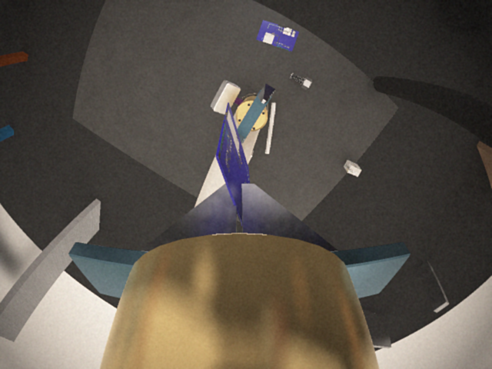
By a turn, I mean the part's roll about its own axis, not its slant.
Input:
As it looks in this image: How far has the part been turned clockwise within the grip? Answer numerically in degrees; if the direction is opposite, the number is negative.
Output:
-16
